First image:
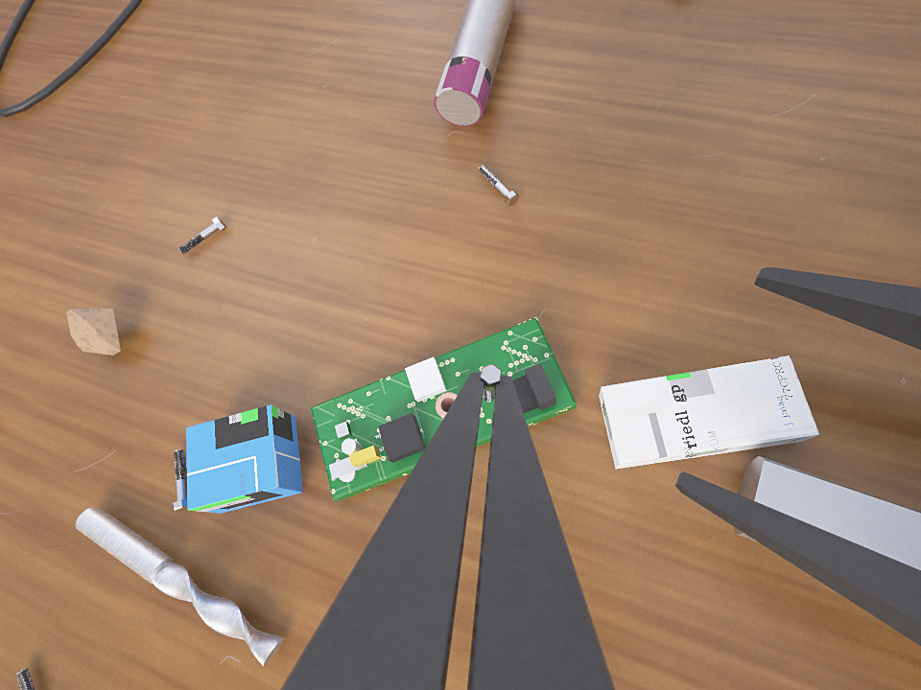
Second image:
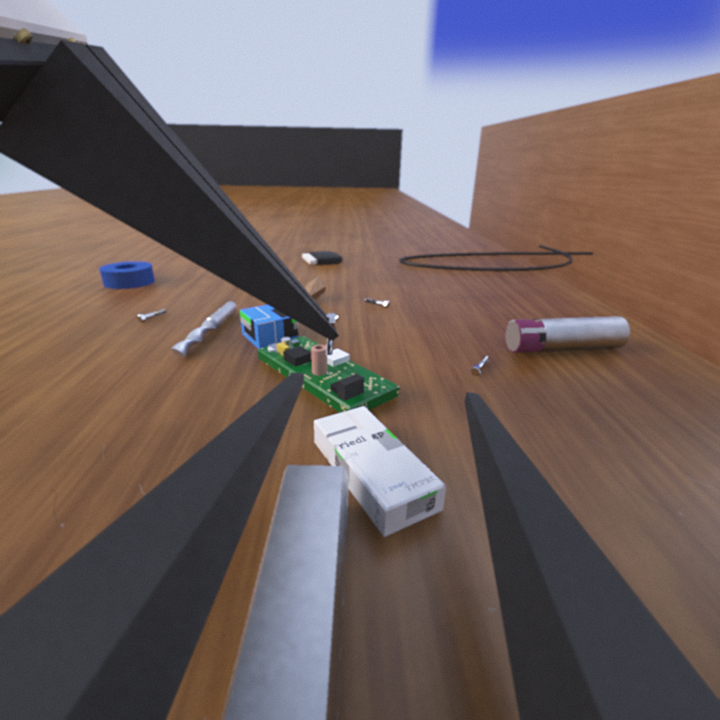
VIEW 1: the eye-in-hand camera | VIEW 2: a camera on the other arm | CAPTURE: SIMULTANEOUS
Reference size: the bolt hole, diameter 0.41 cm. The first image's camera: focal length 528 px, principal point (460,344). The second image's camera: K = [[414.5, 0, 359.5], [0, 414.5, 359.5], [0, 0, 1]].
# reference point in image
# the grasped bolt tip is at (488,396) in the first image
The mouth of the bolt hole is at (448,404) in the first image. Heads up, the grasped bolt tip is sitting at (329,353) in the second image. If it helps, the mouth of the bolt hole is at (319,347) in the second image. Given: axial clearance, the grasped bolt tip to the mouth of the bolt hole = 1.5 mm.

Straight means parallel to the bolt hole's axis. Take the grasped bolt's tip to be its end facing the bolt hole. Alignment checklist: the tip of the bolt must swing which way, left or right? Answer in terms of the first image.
right

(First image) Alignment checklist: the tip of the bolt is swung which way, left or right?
left

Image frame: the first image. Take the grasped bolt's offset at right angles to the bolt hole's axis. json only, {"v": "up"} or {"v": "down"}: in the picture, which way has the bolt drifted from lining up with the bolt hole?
{"v": "up"}

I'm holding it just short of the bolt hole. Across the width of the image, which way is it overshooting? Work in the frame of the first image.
To the right.

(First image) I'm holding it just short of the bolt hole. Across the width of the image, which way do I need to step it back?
To the left.

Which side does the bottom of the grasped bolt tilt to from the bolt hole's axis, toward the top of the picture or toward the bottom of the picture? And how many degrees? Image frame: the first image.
1° down

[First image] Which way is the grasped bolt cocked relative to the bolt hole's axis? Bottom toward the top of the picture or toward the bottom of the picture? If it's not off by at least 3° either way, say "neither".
neither
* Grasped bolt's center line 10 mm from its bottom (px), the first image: (490,385)
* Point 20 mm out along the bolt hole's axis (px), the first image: (431,384)
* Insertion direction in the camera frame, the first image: [0.17, 0.35, 0.92]
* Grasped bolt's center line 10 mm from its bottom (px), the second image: (330,334)
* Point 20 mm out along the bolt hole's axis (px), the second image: (318,305)
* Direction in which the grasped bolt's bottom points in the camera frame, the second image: [-0.09, 0.83, 0.55]
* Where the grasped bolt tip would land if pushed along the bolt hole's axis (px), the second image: (329,356)
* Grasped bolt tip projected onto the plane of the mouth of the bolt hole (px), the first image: (489,398)

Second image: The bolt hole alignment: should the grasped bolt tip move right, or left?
Left
